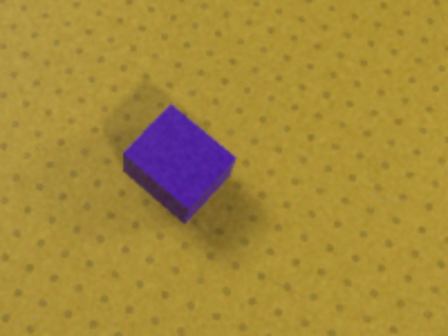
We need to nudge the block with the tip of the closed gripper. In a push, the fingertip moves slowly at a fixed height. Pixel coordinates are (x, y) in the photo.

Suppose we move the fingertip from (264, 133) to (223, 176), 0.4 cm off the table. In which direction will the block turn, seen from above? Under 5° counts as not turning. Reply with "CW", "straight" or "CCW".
CW
